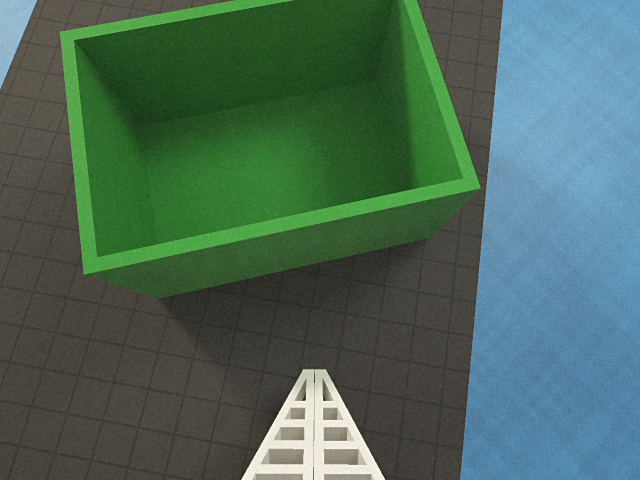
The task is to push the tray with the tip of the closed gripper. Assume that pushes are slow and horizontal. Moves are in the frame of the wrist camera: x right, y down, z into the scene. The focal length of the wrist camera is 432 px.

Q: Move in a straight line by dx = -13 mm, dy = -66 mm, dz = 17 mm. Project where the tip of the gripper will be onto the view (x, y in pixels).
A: [280, 191]

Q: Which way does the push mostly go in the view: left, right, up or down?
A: up

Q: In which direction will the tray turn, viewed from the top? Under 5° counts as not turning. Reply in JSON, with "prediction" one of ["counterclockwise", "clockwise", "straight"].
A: {"prediction": "straight"}
